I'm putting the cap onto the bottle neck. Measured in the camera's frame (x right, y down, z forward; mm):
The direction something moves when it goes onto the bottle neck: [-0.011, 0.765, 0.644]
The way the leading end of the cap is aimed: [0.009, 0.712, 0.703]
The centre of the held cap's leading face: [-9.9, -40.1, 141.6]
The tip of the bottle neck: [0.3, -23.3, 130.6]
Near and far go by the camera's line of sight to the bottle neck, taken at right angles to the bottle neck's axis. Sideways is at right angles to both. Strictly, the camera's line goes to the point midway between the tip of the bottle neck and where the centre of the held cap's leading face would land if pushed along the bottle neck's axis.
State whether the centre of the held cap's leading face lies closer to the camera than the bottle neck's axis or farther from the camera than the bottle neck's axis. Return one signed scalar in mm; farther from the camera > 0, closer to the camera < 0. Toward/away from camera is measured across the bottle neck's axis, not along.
+19.6
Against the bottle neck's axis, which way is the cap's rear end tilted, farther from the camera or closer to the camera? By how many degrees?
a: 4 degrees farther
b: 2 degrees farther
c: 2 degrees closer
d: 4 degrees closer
d
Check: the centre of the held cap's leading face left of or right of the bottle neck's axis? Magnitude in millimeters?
9.7 mm left
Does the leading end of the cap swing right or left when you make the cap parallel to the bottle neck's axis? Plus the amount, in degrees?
1 degree left
